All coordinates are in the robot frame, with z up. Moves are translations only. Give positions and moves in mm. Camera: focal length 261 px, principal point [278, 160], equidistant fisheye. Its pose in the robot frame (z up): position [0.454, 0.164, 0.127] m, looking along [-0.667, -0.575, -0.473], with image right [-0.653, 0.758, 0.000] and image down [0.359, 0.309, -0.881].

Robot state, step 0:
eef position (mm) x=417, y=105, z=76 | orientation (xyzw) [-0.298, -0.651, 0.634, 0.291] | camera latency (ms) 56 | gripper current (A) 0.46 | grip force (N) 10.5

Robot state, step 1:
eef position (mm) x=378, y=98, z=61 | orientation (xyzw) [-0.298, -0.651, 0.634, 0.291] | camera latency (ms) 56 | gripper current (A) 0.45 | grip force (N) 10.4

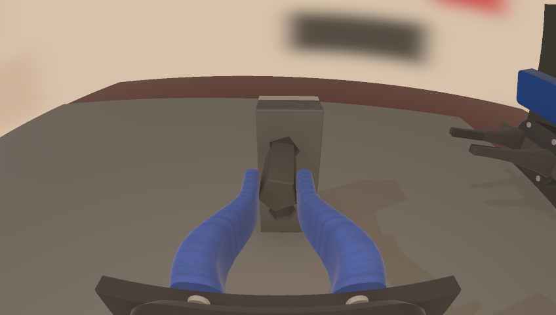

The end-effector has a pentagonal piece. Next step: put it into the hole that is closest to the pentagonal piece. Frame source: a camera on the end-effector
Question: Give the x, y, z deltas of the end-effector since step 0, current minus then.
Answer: x=-39, y=-7, z=-15

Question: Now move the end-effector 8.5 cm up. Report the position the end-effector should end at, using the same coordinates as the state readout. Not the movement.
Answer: x=378, y=98, z=146

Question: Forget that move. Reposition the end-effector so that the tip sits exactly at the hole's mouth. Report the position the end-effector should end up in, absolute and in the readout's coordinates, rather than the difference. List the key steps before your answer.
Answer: Now at x=378, y=98, z=61
Move by x=-2, y=0, z=2
x: 378 - 2 = 376
y: 98 + 0 = 98
z: 61 + 2 = 63
Answer: x=376, y=98, z=63
